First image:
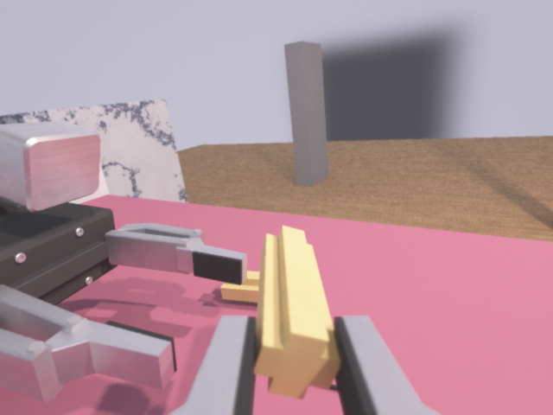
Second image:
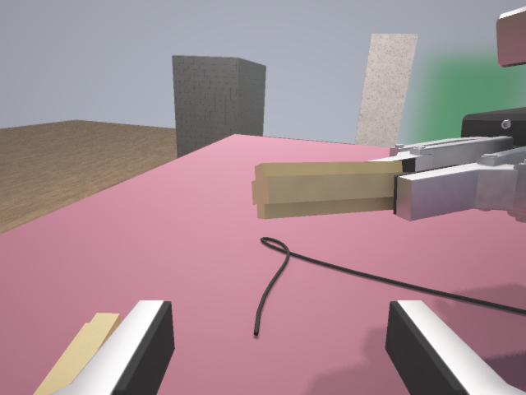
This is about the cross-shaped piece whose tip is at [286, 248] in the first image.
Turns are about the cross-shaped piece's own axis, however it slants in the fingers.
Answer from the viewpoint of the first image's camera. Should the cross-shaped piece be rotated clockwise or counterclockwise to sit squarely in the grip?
Counterclockwise

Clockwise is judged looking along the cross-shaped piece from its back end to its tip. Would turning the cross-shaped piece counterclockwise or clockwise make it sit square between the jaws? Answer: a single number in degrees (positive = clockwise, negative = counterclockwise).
-16
